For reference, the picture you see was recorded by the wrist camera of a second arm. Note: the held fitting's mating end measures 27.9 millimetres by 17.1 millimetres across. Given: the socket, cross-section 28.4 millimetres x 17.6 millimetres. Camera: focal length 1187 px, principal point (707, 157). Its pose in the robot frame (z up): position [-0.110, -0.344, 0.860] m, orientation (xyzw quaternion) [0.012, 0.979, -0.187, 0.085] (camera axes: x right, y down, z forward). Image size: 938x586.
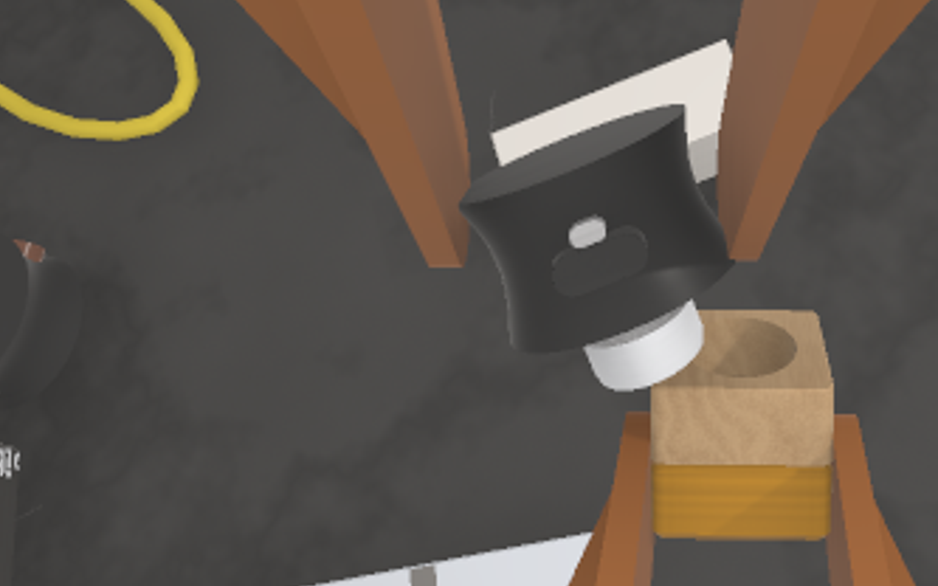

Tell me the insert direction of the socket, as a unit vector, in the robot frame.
[0.09, 0.85, -0.52]
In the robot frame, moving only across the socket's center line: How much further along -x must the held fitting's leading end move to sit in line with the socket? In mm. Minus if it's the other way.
+11.4
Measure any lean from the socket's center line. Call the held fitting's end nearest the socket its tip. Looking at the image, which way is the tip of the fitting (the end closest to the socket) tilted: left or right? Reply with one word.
right
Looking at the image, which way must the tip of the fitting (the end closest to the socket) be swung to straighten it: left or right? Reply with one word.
left
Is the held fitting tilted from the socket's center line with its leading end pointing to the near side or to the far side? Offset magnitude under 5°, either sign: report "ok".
ok
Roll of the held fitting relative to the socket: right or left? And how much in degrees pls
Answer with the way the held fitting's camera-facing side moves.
Right, 6°
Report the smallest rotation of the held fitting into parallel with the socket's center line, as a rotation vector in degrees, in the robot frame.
[2, -11, -18]
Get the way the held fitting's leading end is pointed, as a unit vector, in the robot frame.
[-0.28, 0.80, -0.54]
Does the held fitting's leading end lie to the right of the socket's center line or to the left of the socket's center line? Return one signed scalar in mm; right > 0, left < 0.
-13.7
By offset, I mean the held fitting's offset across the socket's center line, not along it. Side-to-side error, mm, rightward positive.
-13.7 mm
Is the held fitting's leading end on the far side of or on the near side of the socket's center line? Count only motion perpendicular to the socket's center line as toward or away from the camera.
Near side
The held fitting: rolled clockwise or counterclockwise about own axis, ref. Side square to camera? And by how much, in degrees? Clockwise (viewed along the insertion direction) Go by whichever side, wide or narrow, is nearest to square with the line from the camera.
Clockwise, 4°
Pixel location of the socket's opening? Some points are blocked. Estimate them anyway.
(741, 345)
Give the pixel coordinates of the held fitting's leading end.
(651, 354)
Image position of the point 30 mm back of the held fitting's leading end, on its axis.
(575, 167)
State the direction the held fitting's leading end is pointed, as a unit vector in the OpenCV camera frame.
[0.36, 0.92, 0.15]
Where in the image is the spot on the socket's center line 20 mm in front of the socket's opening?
(742, 222)
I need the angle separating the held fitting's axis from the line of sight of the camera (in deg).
73°
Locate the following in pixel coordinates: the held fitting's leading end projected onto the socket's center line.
(741, 326)
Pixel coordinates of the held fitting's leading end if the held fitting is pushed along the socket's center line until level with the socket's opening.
(651, 374)
